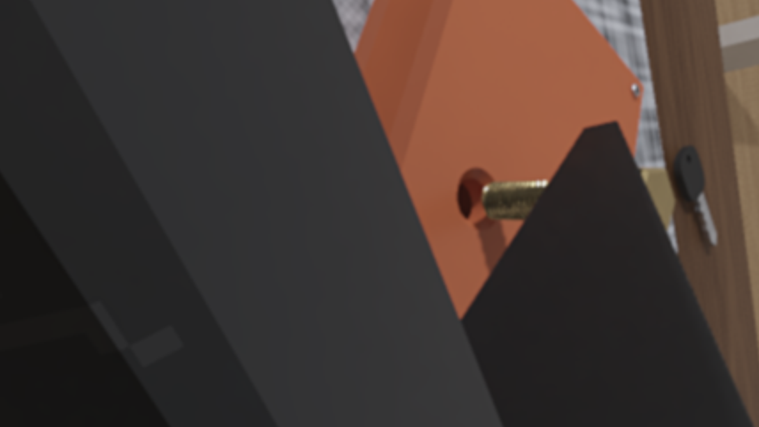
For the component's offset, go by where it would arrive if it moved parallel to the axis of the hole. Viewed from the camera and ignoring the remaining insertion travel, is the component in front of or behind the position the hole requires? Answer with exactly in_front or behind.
behind

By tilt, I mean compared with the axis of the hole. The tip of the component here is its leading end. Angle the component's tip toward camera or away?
toward

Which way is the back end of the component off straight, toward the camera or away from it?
Toward the camera, by 3°.

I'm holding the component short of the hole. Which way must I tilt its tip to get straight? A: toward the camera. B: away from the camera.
A

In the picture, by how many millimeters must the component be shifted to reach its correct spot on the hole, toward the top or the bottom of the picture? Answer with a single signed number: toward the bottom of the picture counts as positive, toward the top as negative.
-0.8 mm

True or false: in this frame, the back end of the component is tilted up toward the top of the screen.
False

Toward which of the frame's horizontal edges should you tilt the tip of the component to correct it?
Toward the bottom edge
